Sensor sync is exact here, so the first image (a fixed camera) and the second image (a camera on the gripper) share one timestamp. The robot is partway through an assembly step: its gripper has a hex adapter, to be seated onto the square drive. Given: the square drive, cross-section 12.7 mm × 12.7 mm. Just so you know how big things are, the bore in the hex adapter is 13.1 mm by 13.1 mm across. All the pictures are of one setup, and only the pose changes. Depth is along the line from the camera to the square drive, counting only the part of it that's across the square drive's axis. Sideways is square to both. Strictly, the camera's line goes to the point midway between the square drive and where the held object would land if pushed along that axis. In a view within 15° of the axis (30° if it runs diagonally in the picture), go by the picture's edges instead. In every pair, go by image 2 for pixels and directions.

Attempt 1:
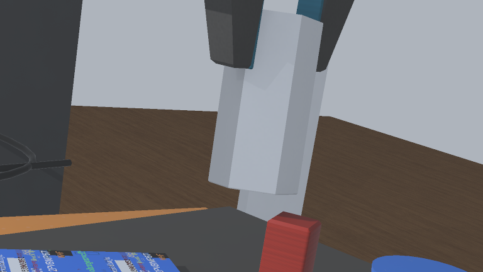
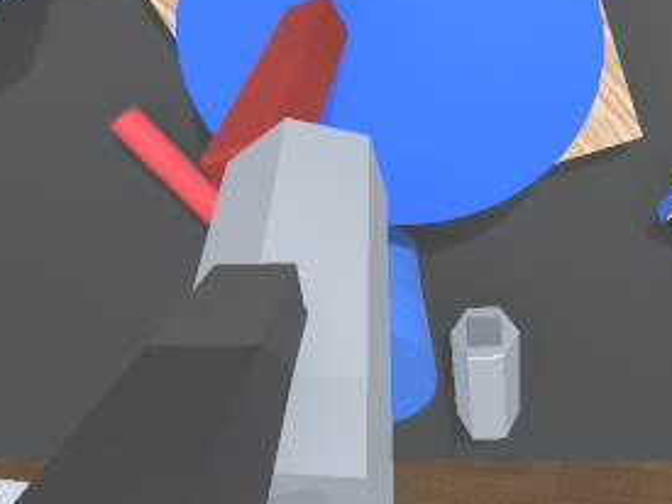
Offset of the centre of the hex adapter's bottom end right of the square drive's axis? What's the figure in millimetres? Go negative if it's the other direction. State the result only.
9.4

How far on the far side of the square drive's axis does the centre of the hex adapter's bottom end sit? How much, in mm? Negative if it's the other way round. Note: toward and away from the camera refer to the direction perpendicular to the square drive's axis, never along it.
-10.2

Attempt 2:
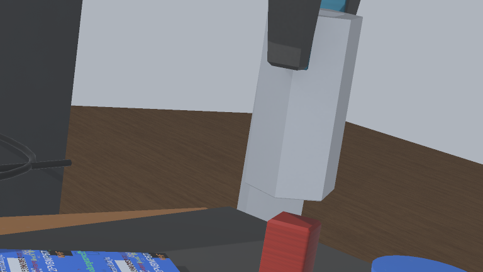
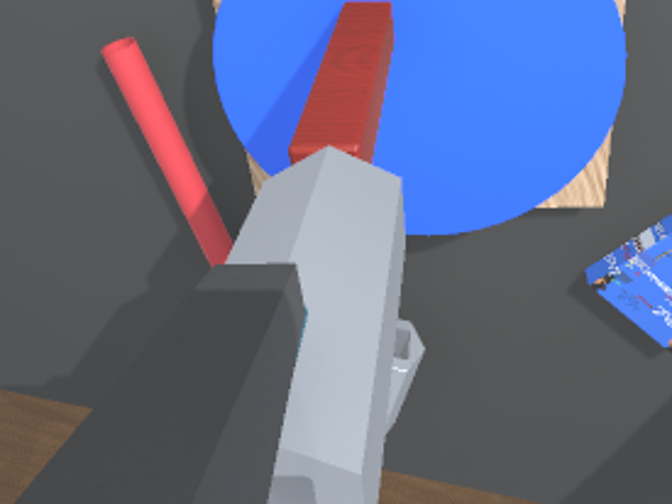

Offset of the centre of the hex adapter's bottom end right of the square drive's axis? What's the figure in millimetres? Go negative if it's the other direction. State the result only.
3.1

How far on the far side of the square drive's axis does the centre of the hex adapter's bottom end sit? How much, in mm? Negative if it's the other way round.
-1.1

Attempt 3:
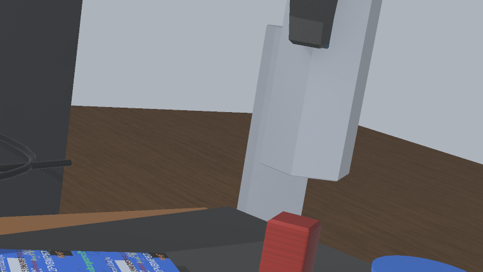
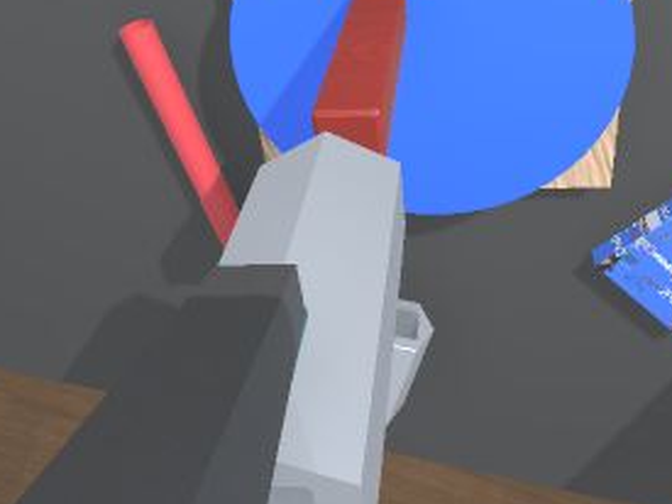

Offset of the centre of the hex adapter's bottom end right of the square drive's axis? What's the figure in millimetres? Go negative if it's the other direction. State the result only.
0.0

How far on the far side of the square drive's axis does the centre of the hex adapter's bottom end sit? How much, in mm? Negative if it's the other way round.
0.0

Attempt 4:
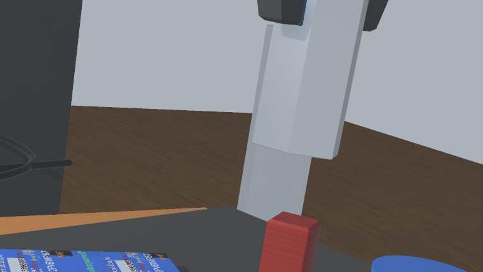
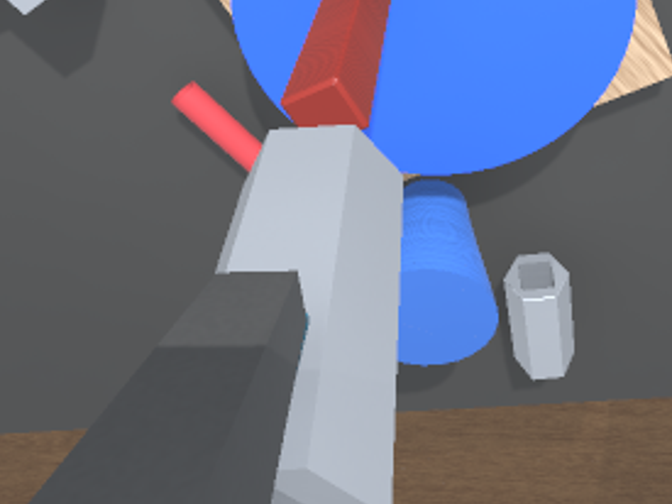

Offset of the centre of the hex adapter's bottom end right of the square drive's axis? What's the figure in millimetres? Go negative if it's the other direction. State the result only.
2.7

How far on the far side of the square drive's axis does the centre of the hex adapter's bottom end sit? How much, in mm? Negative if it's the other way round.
-2.4

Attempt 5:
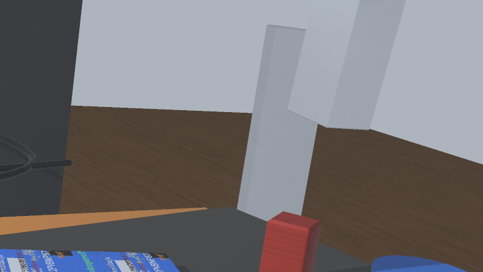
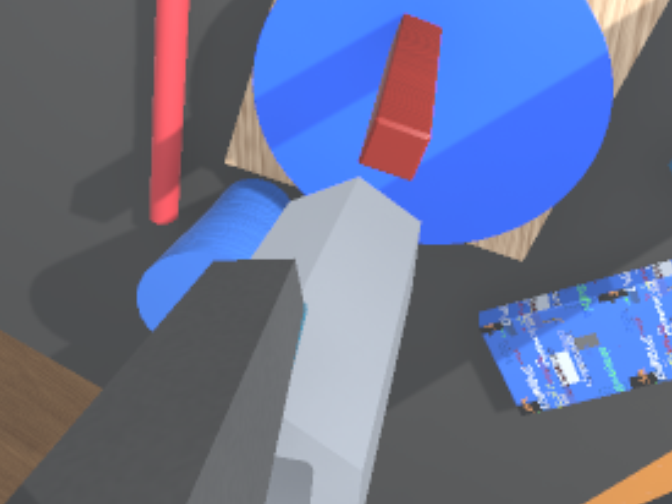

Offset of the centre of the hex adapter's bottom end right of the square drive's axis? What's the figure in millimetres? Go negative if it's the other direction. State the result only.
-3.9

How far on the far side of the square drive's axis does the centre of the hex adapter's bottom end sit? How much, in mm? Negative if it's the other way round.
-0.3
